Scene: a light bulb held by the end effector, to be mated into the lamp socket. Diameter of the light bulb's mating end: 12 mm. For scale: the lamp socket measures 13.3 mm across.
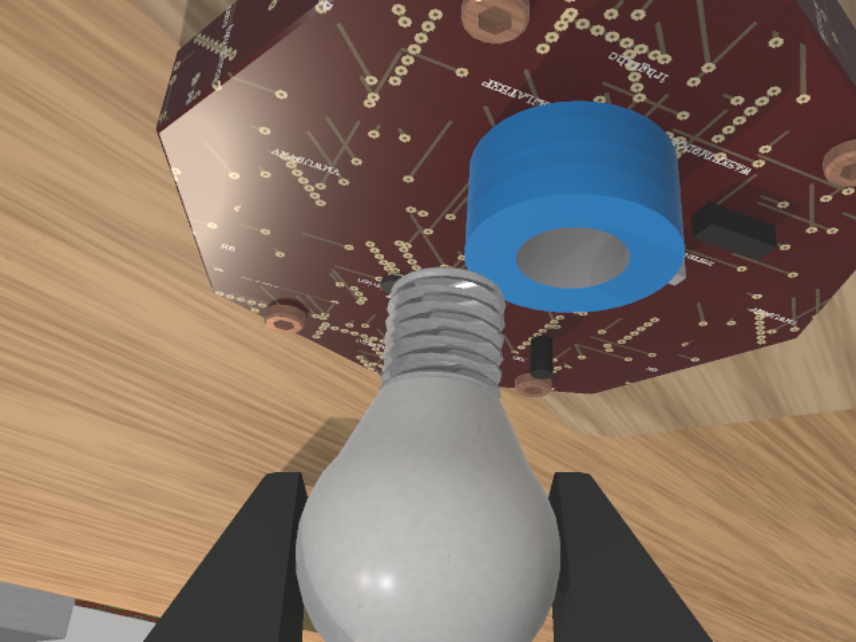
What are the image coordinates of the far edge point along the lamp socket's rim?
[568, 288]
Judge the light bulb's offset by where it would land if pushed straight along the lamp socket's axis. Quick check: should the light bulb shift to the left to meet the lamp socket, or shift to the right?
It should shift to the right.
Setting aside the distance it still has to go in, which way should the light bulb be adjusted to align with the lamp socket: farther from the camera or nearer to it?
Farther
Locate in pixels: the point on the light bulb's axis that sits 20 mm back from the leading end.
[433, 484]
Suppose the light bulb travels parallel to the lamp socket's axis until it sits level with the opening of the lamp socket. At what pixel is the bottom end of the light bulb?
[454, 197]
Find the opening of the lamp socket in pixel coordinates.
[572, 259]
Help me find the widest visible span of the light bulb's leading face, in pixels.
113
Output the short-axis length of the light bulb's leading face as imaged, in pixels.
57
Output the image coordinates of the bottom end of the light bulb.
[447, 295]
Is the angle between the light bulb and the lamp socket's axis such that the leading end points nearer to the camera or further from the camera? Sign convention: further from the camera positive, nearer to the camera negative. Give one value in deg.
0
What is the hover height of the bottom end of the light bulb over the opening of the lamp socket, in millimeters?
12
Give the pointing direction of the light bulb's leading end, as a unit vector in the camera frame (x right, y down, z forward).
[0.08, -0.88, 0.48]
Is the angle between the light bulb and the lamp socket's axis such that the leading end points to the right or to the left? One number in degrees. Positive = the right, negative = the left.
0
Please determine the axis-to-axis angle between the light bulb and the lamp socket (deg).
0
